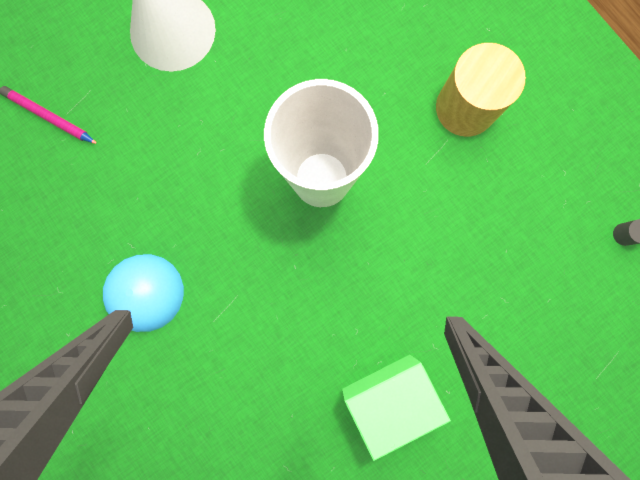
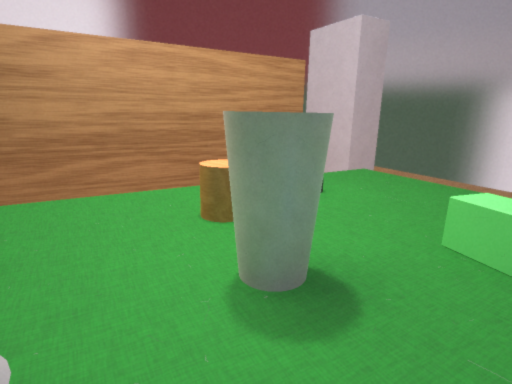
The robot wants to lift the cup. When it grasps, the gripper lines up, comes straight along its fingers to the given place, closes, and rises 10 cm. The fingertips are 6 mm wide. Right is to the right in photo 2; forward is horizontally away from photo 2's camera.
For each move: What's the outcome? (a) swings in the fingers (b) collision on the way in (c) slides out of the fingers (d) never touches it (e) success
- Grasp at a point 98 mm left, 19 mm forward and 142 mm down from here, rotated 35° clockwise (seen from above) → e
